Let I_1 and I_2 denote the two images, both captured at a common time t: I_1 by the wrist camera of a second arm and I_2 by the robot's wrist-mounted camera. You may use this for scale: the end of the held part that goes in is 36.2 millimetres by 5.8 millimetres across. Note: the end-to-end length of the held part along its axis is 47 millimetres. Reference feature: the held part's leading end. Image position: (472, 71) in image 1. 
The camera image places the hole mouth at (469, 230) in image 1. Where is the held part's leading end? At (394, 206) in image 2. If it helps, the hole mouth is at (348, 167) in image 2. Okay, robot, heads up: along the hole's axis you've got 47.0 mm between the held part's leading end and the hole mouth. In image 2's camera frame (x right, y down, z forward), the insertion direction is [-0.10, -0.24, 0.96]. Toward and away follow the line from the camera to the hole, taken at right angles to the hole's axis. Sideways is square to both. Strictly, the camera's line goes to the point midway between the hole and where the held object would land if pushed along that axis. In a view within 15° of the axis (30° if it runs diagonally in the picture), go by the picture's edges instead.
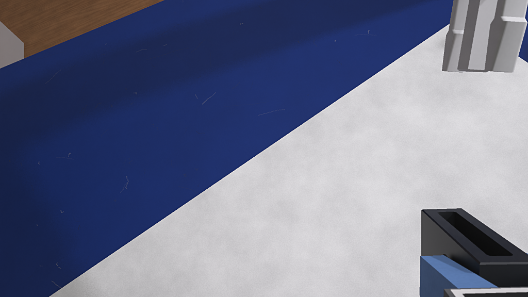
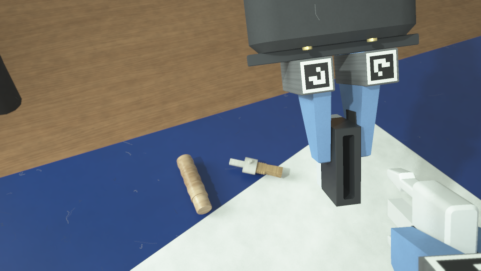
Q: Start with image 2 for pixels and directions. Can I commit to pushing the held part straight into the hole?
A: Not yet. Tilt the held part's tail end 8° right and 3° down in the image, pivoting on its leading end. Then slide it straight in.
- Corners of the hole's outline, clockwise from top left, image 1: (436, 212), (455, 211), (515, 255), (488, 256)
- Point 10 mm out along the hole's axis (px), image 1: (469, 198)
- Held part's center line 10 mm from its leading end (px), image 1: (479, 35)
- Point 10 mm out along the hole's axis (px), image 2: (356, 174)
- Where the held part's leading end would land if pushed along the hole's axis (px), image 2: (348, 167)
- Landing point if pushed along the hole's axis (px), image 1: (469, 230)
